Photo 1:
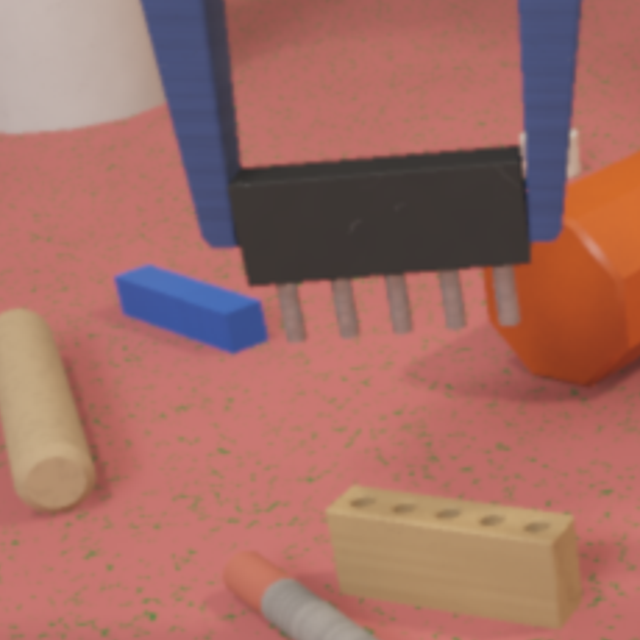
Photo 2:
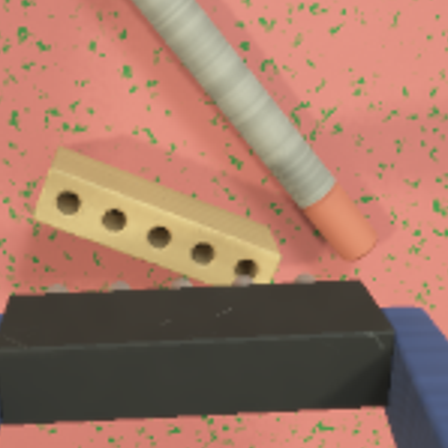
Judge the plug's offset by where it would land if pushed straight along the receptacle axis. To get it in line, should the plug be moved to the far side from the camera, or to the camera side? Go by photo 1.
To the far side from the camera, 3.8 mm.
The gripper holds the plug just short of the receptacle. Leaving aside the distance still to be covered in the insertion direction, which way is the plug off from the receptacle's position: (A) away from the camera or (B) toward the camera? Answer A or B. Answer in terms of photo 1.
B
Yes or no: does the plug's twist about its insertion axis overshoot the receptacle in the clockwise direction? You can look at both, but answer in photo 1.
No
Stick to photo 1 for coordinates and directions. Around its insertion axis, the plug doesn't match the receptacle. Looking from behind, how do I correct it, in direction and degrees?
Clockwise by 24°
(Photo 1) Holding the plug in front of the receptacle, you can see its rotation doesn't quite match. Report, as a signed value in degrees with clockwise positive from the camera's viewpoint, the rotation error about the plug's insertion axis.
-24 degrees
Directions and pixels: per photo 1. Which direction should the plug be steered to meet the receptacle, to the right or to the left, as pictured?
It should be steered to the right.
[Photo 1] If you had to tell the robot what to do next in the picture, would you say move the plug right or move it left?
I'd say move it right.
